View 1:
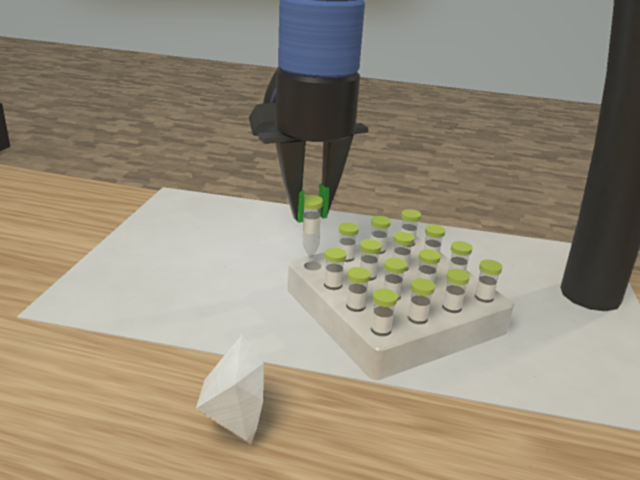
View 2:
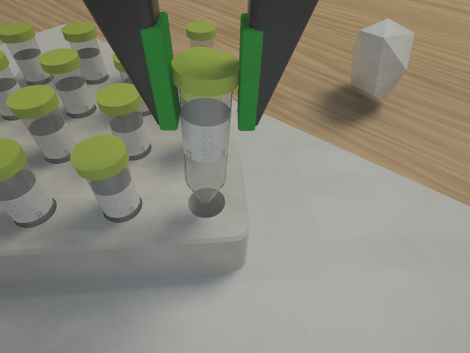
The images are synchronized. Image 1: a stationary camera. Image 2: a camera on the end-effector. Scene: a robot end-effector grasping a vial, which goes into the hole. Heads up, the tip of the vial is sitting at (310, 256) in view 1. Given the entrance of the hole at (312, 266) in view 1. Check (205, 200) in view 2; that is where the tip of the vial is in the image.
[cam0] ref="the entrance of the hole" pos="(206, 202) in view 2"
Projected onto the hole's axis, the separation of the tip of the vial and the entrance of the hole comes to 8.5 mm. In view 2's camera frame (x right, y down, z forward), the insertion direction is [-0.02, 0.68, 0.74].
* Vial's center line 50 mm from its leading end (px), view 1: (311, 215)
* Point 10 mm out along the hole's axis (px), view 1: (313, 257)
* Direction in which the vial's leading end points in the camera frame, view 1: [-0.02, 0.85, 0.52]
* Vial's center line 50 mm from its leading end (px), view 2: (206, 112)
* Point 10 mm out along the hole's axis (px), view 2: (205, 189)
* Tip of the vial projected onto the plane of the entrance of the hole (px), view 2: (206, 210)
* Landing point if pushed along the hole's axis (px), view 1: (310, 263)

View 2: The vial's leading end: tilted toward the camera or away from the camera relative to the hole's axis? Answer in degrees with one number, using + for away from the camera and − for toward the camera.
-2

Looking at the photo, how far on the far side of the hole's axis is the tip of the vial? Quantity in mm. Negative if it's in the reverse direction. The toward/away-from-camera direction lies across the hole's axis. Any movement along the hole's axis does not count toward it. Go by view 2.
-5.4

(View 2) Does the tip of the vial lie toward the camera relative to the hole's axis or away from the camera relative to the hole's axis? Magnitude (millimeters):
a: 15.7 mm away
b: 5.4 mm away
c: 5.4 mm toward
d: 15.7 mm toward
c

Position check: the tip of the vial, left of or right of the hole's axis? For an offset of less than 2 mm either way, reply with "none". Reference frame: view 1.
Left

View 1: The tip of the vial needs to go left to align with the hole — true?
No
